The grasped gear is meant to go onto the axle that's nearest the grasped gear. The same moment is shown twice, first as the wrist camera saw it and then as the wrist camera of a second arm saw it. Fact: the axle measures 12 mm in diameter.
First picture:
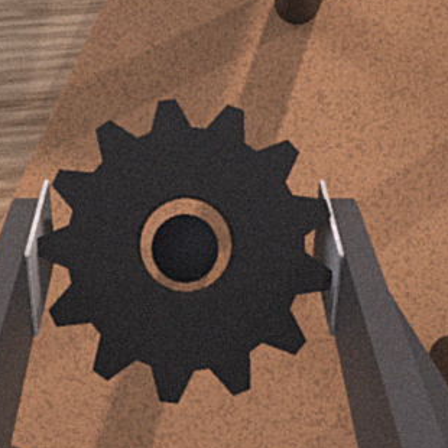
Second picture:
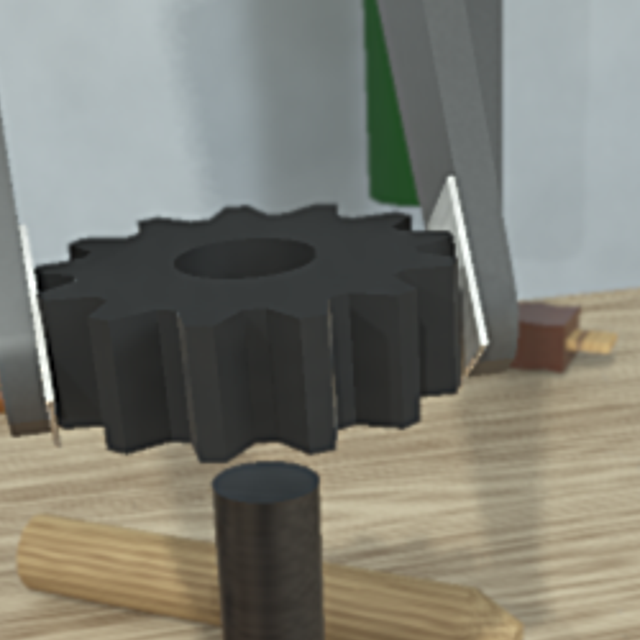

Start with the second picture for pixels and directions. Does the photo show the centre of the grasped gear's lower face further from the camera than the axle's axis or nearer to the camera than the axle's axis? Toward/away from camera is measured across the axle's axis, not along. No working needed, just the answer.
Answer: Nearer
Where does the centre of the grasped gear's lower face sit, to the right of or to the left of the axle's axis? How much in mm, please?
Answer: 0 mm
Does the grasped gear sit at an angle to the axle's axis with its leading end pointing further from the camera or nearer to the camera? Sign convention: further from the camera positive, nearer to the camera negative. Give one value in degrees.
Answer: +0.4
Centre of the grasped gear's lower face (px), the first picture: (185, 244)
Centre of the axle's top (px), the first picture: (184, 248)
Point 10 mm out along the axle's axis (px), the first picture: (182, 249)
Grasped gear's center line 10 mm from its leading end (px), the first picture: (185, 245)
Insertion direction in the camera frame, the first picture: [0.04, 0.20, 0.98]
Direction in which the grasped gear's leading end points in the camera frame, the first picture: [0.00, 0.20, 0.98]
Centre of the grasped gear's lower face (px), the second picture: (256, 382)
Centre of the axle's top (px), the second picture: (265, 481)
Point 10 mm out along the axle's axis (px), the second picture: (261, 394)
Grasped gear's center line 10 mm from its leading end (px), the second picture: (248, 289)
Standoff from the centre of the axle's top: 12 mm
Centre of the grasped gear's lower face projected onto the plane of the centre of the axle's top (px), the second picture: (261, 484)
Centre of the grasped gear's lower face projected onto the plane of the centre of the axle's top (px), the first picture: (188, 243)
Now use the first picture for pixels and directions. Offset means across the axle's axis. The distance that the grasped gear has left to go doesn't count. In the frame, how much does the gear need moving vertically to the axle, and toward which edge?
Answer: 1 mm, toward the bottom edge
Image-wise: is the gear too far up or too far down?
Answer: Too far up
